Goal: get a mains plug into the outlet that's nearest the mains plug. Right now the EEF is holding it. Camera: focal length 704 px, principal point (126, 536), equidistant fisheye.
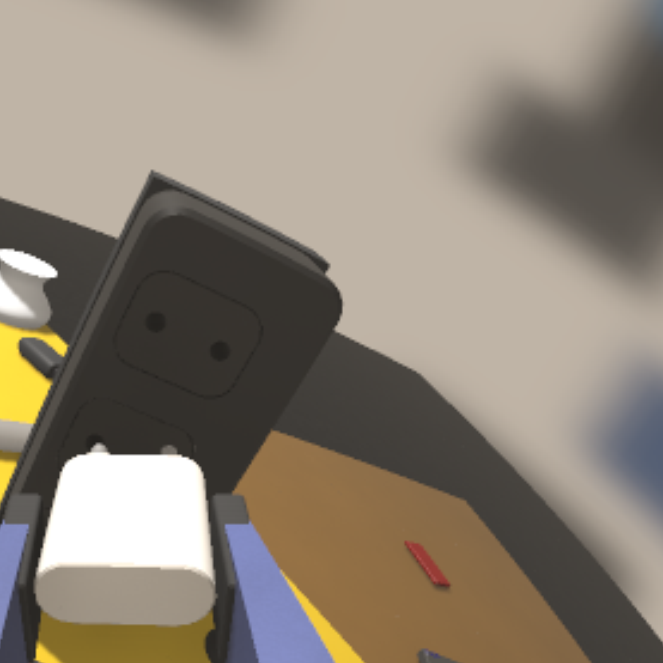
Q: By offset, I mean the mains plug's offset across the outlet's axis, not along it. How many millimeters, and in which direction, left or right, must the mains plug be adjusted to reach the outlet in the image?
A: 2.5 mm, left

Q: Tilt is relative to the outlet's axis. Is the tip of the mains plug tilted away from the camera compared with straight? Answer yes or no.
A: yes

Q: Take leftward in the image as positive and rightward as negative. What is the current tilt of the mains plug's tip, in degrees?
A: -2°

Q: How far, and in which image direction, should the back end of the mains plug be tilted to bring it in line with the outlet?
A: 2° to the right

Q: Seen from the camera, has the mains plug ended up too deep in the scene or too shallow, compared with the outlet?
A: Too shallow

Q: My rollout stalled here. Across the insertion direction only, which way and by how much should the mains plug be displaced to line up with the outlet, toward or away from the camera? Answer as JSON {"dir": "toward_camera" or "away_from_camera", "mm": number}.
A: {"dir": "away_from_camera", "mm": 6.2}

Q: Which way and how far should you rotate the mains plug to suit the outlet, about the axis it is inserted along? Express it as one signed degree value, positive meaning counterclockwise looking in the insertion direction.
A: -25°

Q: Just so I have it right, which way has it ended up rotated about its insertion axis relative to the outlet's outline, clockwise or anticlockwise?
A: Anticlockwise
